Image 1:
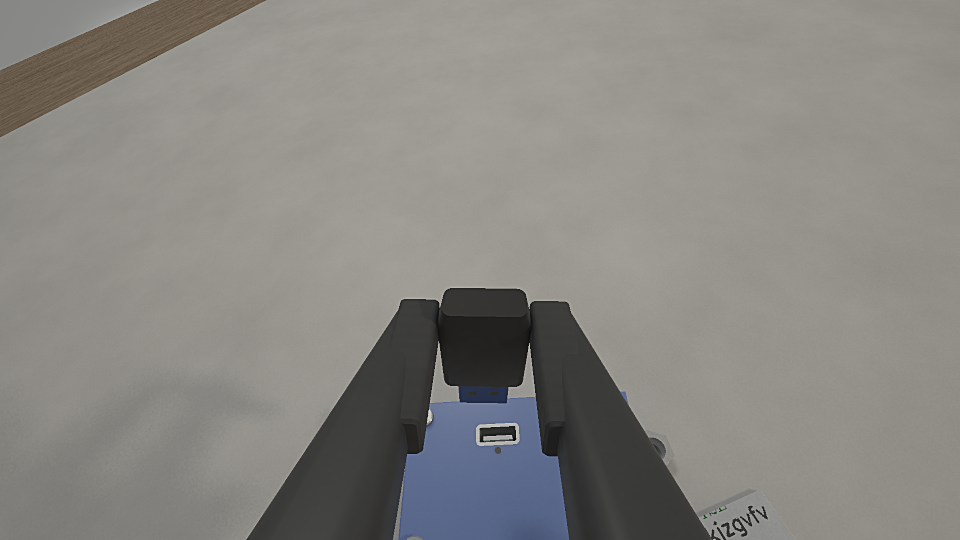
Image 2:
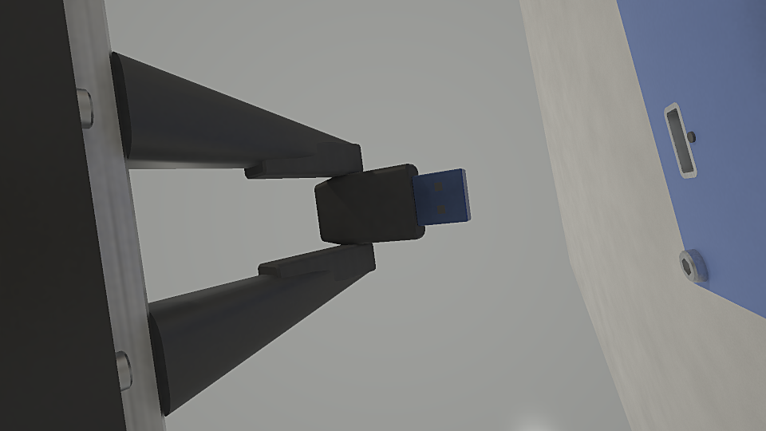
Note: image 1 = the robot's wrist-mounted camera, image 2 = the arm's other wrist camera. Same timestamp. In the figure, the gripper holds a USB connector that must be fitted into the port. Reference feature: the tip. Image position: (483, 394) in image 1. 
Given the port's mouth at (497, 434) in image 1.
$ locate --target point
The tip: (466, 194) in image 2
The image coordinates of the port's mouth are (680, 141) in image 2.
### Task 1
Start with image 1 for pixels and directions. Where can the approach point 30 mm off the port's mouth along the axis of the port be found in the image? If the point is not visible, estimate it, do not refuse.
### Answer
(488, 400)
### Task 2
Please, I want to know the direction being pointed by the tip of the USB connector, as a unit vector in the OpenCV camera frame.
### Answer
[-0.01, 0.67, 0.75]
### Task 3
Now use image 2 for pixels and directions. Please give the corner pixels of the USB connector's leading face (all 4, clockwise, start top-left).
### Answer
(461, 168), (465, 168), (471, 219), (467, 221)
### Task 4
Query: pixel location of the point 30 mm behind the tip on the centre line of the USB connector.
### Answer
(353, 209)
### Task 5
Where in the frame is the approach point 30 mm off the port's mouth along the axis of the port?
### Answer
(516, 182)
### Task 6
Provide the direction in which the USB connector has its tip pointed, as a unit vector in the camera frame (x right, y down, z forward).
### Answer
[0.90, -0.10, -0.42]
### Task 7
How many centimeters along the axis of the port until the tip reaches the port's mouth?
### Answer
4.1 cm
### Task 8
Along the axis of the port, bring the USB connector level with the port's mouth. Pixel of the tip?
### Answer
(687, 139)
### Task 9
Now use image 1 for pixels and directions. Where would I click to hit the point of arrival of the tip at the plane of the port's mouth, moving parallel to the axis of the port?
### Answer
(497, 443)
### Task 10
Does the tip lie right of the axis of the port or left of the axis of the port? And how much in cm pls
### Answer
Left, 0.1 cm
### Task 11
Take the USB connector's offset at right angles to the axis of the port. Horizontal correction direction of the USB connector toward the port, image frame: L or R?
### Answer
R
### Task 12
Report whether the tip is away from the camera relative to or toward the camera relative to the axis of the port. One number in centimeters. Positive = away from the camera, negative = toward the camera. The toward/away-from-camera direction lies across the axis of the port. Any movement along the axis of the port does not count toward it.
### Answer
-0.3
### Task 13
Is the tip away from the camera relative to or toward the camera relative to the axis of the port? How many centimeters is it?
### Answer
Toward, 0.3 cm
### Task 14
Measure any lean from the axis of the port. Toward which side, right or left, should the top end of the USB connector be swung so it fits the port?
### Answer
left
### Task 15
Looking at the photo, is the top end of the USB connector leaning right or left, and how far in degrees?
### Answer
Right, 7.5°
